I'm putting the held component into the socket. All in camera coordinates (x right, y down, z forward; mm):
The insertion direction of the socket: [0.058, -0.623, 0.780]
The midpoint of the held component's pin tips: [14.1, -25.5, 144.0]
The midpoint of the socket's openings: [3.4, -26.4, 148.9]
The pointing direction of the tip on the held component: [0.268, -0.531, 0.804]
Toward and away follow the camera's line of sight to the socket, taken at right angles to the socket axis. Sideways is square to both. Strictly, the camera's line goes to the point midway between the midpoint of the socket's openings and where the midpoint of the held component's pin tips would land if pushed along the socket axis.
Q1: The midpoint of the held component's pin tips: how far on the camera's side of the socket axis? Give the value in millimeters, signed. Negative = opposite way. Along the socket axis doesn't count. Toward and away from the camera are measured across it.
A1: 2.1

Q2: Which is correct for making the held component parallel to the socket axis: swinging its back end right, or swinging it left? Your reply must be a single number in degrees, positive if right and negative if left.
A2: 12

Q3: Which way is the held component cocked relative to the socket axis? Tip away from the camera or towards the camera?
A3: away

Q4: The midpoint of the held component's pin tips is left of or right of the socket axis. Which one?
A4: right
